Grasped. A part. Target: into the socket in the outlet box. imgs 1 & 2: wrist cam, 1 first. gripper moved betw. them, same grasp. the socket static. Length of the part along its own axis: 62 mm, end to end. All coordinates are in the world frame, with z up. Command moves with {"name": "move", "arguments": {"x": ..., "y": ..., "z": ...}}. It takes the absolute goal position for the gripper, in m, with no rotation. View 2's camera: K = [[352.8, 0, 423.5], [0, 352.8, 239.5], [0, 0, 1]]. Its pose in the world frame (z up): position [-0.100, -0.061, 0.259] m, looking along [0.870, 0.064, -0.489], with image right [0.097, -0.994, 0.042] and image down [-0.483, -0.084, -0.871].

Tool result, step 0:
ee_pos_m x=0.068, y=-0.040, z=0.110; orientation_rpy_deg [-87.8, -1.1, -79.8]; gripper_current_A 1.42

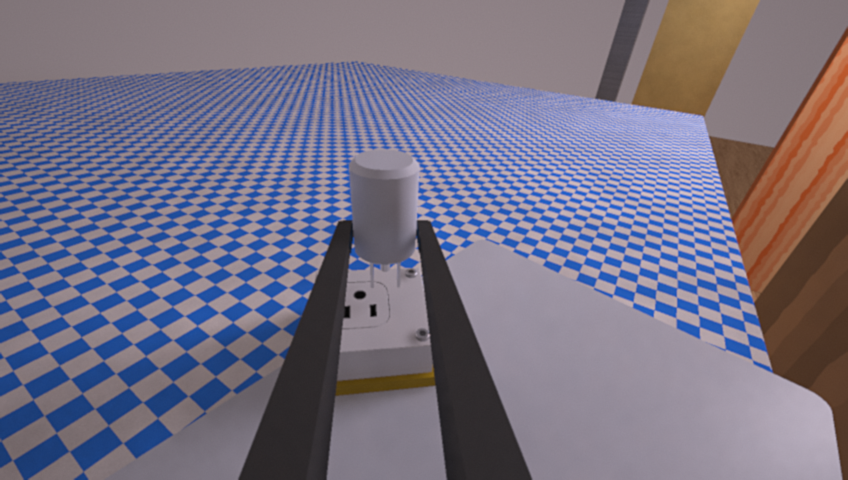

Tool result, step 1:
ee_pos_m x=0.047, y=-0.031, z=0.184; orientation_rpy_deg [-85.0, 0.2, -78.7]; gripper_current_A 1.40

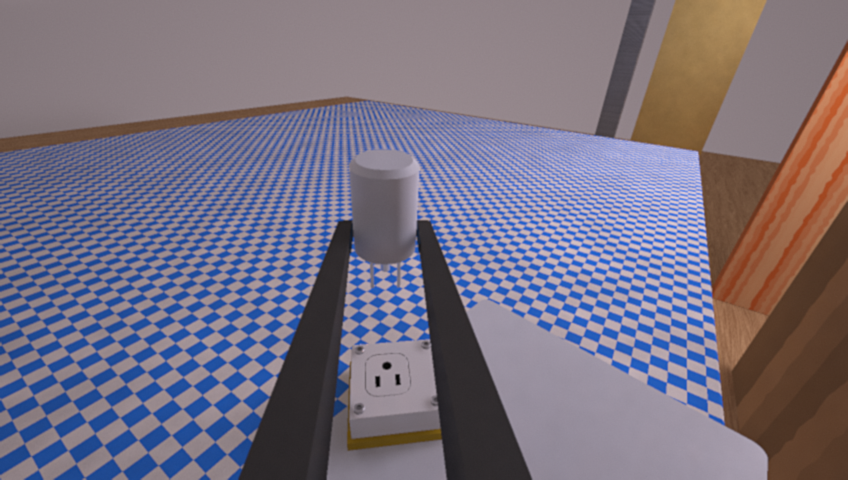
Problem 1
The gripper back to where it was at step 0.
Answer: {"name": "move", "arguments": {"x": 0.068, "y": -0.040, "z": 0.110}}
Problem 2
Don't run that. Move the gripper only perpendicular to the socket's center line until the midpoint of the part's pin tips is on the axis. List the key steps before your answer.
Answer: Now at x=0.047, y=-0.031, z=0.184
Move by x=0.004, y=0.000, z=0.000
x: 0.047 + 0.004 = 0.051
y: -0.031 + 0.000 = -0.031
z: 0.184 + 0.000 = 0.184
So: {"name": "move", "arguments": {"x": 0.051, "y": -0.031, "z": 0.184}}
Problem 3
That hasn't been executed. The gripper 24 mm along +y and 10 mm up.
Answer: {"name": "move", "arguments": {"x": 0.047, "y": -0.007, "z": 0.194}}
